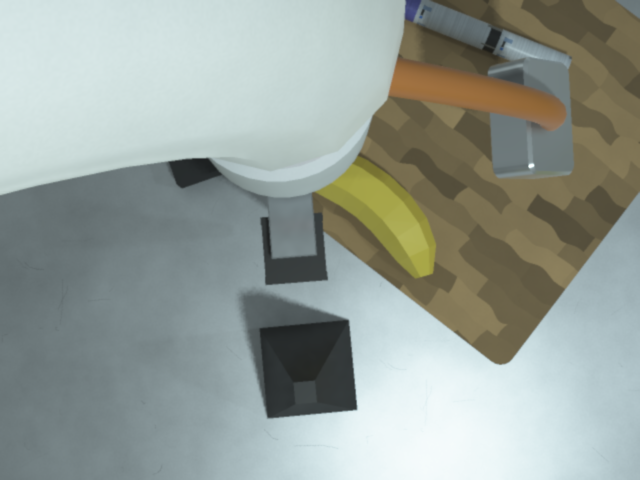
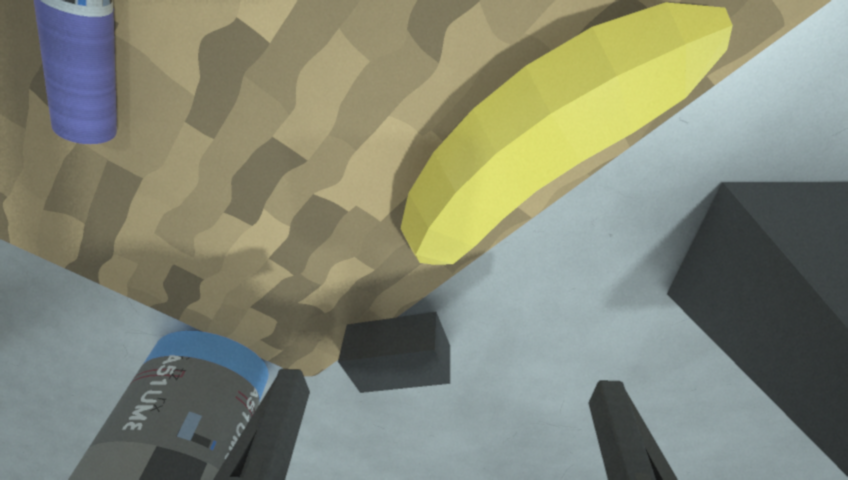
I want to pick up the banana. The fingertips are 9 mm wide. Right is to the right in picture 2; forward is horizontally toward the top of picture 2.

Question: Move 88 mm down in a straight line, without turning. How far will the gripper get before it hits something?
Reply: About 64 mm
